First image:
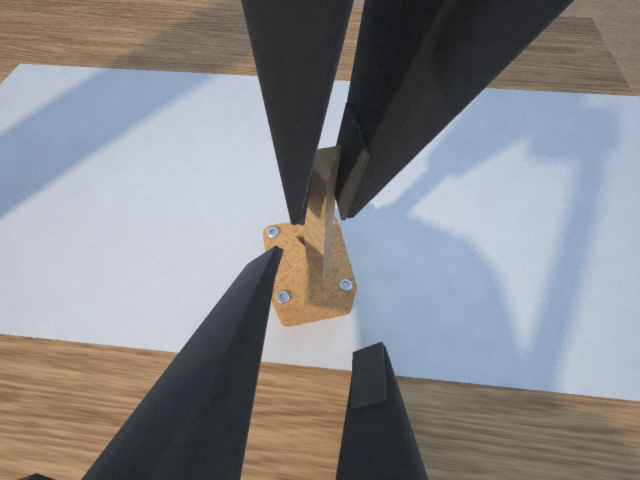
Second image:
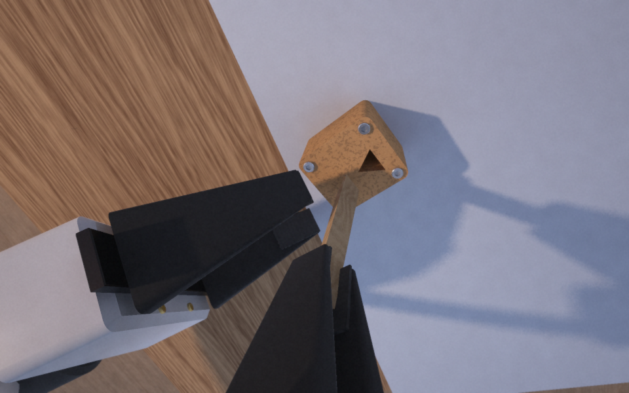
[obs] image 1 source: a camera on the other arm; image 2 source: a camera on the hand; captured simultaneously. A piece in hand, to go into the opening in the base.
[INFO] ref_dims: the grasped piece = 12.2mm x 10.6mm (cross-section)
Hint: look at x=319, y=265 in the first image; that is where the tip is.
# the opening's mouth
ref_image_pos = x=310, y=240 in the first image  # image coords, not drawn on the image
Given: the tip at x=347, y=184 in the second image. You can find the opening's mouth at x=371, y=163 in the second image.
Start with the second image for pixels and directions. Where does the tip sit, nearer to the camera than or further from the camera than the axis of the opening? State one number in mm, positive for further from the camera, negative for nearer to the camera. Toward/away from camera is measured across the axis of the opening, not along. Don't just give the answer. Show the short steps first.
The second image: tip at x=347, y=184, opening at x=371, y=163
The first image: tip at x=319, y=265, opening at x=310, y=240
Let g be the gap along the axis, d the offset away from the second image's camera, and s the offset to the right in the second image
s ≈ -12.4 mm
In the second image it looks 11.2 mm out along the axis: 0.42 g + 0.91 d + 0.07 s = 11.2
In the first image it looks -12.8 mm out along the axis: 0.5 g - 0.43 d + 0.75 s = -12.8
Solving: g = 3.2 mm, d = 11.8 mm
Answer: 11.8
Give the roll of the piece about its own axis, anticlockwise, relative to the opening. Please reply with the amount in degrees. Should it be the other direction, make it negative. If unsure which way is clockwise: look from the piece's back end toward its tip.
0
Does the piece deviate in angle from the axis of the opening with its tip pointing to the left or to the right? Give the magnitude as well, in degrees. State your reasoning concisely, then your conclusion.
Tip at x=347, y=184
50 mm back along its center line: x=332, y=242
If it were straight, that would be at x=342, y=238
The difference has a component of 10.0 px to the left
At about 2.28 px/mm, that's 10.0 / 2.28 = 4.4 mm
Its back end leans asin(4.4 / 50) = 5° that way, so its tip points to the right
Answer: right, 5°
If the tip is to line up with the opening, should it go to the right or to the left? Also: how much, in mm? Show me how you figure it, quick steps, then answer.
Tip at x=347, y=184, opening at x=371, y=163
Gap along the axis ≈ 3.3 mm
Pushed straight in, it lands at x=348, y=182
Its miss has a component of 22.3 px to the left
Scale that way ≈ 1.8 px/mm
Offset = 22.3 / 1.8 = 12.4 mm
Answer: right, 12.4 mm
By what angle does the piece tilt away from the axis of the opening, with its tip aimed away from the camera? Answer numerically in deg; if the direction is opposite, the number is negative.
-3
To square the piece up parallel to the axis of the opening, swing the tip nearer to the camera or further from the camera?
further
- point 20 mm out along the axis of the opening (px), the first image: x=308, y=220
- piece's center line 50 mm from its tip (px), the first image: x=320, y=219
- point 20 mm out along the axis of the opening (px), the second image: x=371, y=180
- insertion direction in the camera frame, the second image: [0.12, -0.49, 0.86]
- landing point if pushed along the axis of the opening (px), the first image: x=319, y=268
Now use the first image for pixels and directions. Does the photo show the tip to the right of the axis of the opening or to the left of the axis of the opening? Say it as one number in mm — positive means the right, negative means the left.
4.5
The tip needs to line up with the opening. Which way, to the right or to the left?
left
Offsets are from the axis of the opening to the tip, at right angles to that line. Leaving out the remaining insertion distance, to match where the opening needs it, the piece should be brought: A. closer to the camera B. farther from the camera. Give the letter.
B
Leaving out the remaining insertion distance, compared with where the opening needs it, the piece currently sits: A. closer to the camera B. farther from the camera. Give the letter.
A
